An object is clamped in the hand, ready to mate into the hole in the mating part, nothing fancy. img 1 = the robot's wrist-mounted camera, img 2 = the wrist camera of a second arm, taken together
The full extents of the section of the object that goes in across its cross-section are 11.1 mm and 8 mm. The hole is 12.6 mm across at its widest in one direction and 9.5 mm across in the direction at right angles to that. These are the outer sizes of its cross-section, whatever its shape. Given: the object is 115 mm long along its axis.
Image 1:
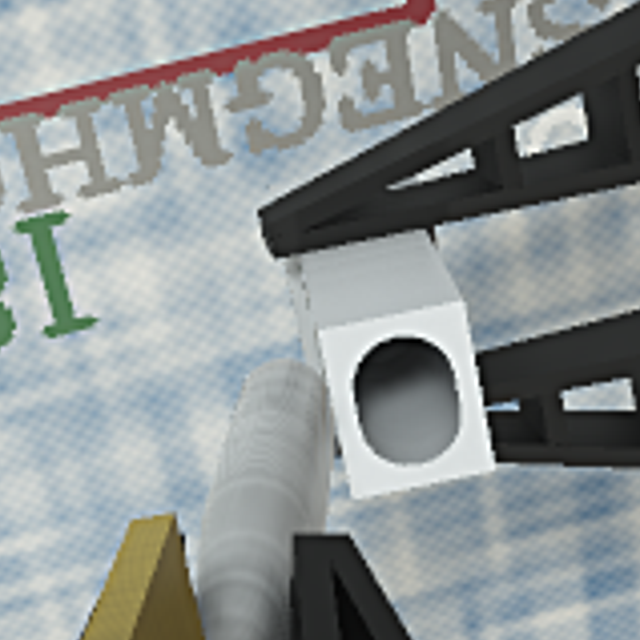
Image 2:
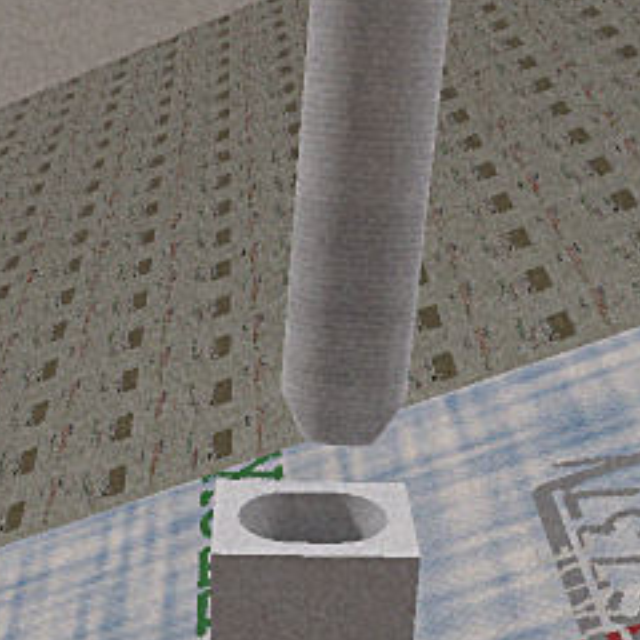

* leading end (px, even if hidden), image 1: (290, 406)
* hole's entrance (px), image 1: (407, 401)
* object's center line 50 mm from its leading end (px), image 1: (247, 603)
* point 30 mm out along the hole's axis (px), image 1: (448, 513)
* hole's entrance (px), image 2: (312, 516)
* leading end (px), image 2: (339, 437)
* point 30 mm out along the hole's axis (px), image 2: (327, 155)
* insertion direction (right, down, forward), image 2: [-0.01, 0.88, 0.48]
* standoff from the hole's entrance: 2.6 mm
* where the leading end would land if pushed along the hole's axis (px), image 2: (338, 463)
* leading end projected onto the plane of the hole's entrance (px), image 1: (289, 398)
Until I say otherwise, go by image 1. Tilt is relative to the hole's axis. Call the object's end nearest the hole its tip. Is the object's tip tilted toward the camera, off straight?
No.
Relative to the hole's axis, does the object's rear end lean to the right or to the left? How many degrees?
left, 6°
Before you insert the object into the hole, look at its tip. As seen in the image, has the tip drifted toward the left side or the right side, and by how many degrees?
The right side, 6 degrees
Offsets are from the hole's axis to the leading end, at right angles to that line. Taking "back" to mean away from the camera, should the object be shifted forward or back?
back
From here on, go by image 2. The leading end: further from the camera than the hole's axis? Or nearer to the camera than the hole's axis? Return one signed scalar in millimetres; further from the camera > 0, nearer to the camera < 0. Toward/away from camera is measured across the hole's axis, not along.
10.7
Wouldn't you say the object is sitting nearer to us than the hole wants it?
No
